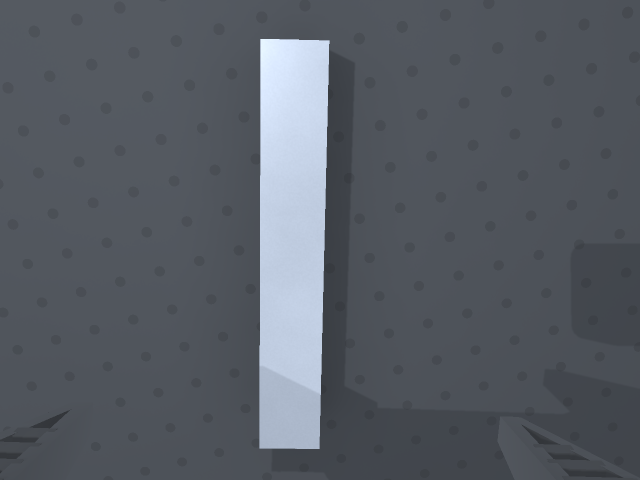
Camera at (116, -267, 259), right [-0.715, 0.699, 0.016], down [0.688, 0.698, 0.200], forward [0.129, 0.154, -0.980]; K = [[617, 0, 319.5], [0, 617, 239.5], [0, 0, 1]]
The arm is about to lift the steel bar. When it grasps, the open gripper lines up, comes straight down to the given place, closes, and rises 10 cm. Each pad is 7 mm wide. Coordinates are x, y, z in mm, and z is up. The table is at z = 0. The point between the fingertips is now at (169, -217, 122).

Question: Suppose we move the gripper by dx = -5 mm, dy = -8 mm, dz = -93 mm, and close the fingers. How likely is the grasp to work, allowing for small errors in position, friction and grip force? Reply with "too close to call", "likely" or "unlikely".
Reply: too close to call
